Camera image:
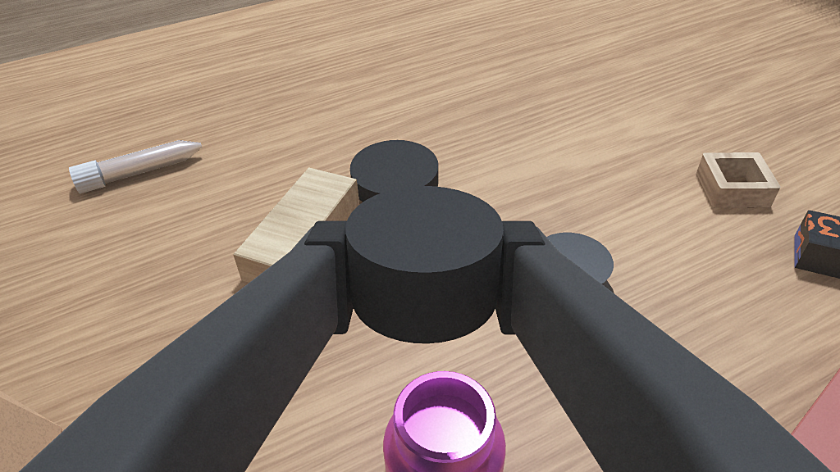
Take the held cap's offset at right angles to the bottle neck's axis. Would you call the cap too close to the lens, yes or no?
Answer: No
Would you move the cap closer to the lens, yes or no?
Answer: Yes
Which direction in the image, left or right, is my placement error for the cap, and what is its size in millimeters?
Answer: Left, 5.5 mm
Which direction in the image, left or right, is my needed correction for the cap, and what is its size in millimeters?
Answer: Right, 5.5 mm
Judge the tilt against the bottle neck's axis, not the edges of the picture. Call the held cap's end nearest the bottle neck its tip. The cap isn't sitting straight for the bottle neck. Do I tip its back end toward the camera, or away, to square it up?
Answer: Toward
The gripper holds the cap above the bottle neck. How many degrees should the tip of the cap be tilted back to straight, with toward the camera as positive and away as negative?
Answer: -10°
